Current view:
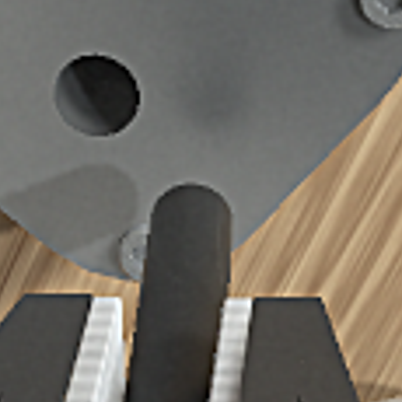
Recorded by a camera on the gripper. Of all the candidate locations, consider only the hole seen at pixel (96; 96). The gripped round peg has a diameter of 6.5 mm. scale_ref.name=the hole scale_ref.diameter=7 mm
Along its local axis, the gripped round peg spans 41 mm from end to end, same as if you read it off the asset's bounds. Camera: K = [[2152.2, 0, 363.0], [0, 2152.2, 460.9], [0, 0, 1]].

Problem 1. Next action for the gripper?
Tilt the gripped round peg's tail end 2° left, pivoting on its tip. Move the gripped round peg 9.8 mm left and 2.9 mm toward the camera. Then slide it straight in.
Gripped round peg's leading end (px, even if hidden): (191, 220)
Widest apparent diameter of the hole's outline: 87 px
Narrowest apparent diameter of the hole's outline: 80 px
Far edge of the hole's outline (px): (87, 134)
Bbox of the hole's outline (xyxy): [53, 55, 139, 136]
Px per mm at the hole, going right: 12.4
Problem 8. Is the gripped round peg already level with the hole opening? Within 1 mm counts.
No
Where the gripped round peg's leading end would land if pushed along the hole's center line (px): (203, 161)
